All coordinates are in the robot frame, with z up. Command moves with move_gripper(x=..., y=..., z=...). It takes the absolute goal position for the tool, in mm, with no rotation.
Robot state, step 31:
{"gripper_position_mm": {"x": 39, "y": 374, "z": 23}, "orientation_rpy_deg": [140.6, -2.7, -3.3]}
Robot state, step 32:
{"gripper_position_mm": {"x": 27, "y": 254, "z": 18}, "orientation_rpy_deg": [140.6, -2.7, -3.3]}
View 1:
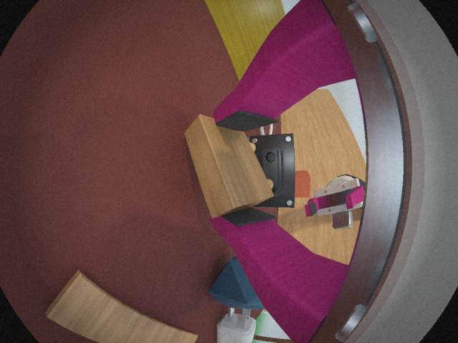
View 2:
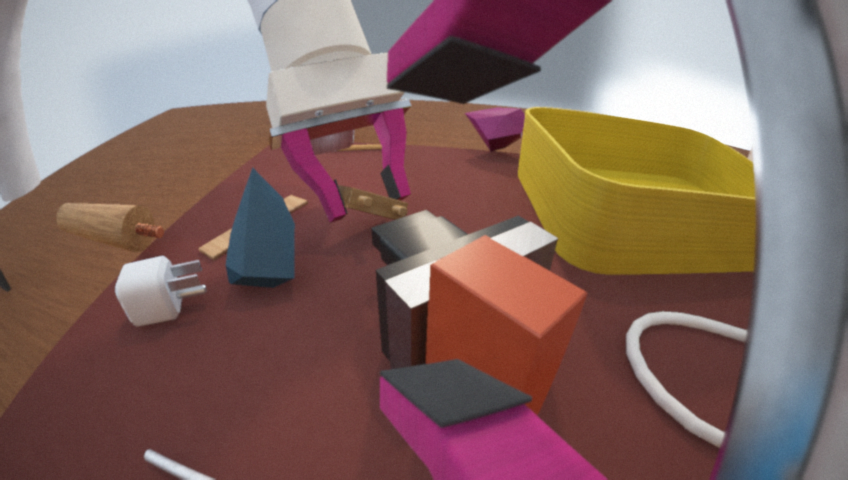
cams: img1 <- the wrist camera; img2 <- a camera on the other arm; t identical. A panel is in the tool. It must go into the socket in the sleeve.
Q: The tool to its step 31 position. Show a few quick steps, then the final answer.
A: Now at {"x": 27, "y": 254, "z": 18}
Move by {"x": 12, "y": 120, "z": 5}
x: 27 + 12 = 39
y: 254 + 120 = 374
z: 18 + 5 = 23
Final answer: move_gripper(x=39, y=374, z=23)
